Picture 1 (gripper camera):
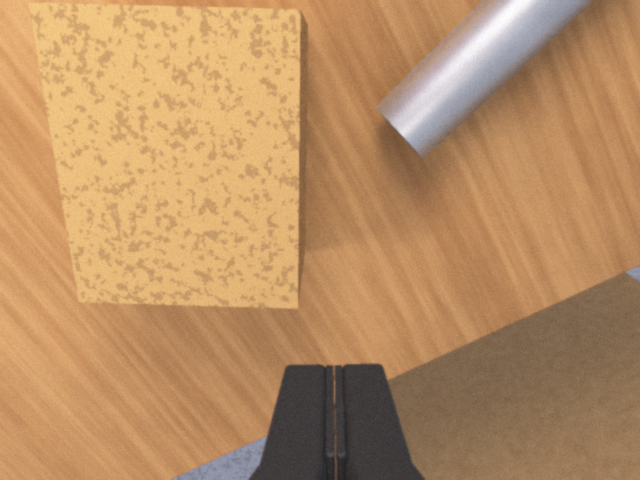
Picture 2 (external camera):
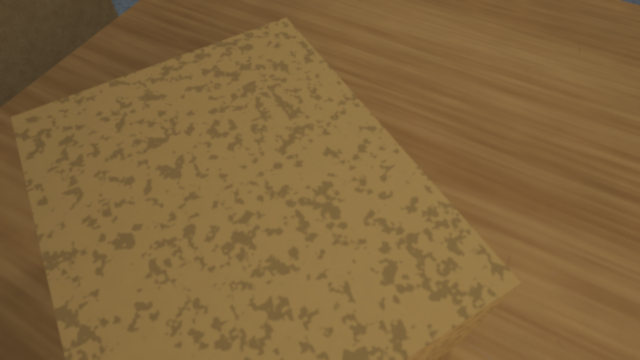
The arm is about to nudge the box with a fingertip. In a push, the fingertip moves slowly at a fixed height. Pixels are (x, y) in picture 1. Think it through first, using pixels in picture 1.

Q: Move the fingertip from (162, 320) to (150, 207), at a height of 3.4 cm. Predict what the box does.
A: Center of mass: (199, 156)
Looking along the push, its line passes 3.0 cm left of the center of mass.
Pushing on the left turns it clockwise.
Answer: It slides, and turns clockwise by about 5° (seen from above).
